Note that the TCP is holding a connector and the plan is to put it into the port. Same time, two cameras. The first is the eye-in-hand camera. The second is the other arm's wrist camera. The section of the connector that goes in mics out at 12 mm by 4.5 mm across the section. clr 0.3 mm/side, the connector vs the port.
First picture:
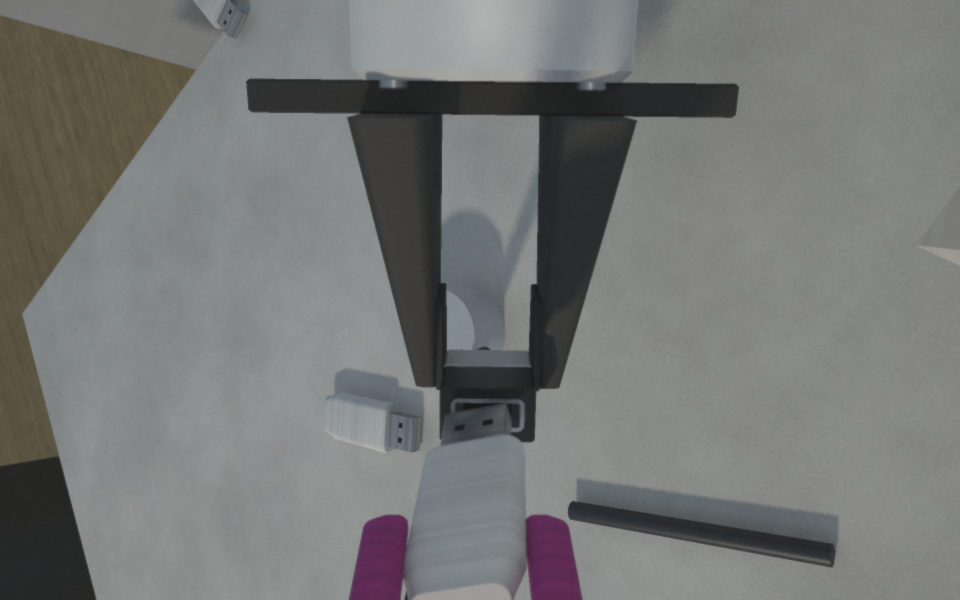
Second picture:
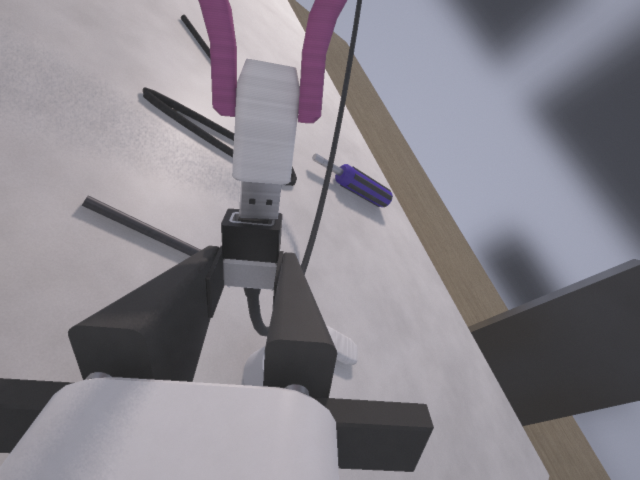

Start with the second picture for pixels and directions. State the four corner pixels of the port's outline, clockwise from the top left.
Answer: (234, 213), (273, 216), (271, 224), (231, 221)
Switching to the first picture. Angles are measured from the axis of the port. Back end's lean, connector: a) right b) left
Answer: b
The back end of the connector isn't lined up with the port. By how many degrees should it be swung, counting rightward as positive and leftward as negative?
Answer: +2°
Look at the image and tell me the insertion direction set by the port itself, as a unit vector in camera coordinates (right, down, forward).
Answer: [0.01, -0.23, 0.97]
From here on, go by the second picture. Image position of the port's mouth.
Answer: (252, 218)
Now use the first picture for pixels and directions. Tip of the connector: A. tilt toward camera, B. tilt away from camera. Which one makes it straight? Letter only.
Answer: B
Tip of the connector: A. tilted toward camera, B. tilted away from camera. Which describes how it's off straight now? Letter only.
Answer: A
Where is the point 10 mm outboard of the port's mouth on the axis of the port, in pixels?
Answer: (487, 436)
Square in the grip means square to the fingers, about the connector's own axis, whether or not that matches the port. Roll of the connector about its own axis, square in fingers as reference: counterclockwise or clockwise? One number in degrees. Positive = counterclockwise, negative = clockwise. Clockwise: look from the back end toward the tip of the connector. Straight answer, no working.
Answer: 15
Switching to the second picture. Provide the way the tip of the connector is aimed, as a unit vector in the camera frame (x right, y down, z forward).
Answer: [-0.15, 0.91, 0.38]
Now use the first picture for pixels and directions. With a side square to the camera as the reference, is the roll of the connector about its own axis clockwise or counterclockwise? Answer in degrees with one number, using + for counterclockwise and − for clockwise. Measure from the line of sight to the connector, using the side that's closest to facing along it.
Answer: 19
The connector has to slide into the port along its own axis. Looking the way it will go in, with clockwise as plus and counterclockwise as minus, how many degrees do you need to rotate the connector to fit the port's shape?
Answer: +15°
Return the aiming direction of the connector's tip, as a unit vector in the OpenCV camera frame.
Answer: [0.05, -0.41, 0.91]
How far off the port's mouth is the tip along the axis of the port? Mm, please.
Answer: 1 mm
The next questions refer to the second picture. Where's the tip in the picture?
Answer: (258, 216)
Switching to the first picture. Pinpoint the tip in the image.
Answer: (478, 417)
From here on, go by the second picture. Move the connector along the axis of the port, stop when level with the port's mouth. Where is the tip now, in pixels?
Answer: (258, 219)
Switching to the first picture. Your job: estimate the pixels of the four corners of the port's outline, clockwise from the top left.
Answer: (454, 402), (520, 403), (520, 428), (454, 427)
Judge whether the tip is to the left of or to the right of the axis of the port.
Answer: Left
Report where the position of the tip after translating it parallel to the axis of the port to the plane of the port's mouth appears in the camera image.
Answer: (478, 416)
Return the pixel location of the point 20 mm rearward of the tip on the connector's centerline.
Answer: (471, 485)
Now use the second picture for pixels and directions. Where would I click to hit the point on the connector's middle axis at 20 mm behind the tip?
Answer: (263, 154)
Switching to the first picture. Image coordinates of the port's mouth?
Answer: (487, 415)
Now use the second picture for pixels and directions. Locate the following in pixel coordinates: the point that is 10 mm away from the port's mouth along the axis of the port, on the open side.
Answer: (253, 190)
